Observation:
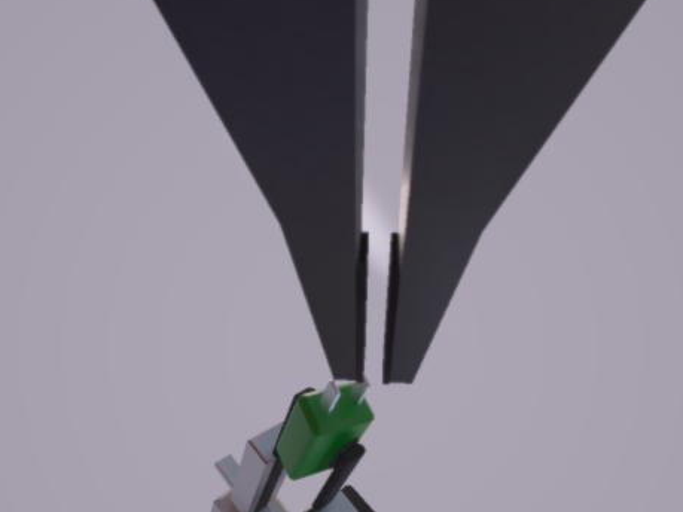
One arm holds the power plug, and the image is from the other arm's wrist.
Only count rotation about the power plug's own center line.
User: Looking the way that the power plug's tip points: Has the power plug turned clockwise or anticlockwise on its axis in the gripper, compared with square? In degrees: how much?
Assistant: Anticlockwise, 16°
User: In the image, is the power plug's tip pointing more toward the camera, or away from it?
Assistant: Toward
